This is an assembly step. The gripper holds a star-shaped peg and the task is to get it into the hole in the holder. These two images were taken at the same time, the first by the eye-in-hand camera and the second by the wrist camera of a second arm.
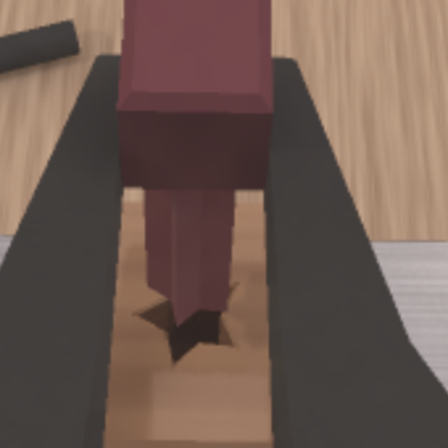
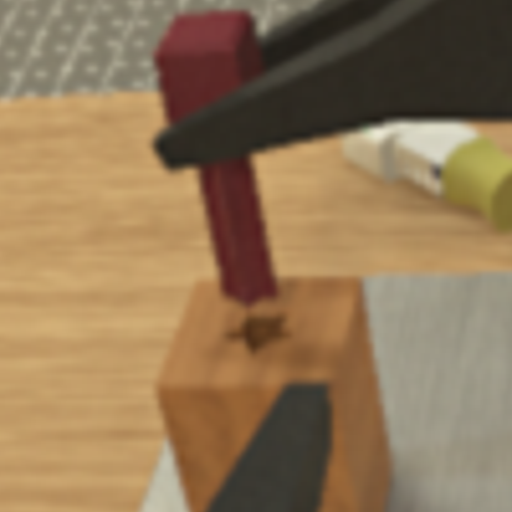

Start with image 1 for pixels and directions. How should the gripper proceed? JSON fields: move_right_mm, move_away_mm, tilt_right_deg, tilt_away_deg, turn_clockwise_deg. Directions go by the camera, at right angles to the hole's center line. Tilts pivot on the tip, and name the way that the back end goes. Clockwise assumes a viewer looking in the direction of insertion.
{"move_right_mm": 0.0, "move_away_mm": 0.0, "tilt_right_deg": 0, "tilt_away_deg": 0, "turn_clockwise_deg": 0}

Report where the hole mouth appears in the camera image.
(191, 314)

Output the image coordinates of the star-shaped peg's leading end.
(191, 288)

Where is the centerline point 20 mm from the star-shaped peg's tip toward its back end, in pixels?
(193, 187)

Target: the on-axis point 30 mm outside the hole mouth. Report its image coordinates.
(194, 164)

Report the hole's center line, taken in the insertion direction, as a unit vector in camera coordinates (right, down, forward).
[-0.04, 0.61, 0.79]

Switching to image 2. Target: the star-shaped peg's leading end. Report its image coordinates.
(253, 294)

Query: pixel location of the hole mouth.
(260, 329)

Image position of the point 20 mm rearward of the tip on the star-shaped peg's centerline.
(229, 172)

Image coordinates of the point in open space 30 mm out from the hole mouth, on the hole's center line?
(224, 147)

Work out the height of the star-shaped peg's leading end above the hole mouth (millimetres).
6.1

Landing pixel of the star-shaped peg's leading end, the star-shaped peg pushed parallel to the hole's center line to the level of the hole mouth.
(260, 329)

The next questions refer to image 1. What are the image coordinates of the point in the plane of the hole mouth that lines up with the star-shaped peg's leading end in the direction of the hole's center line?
(191, 314)
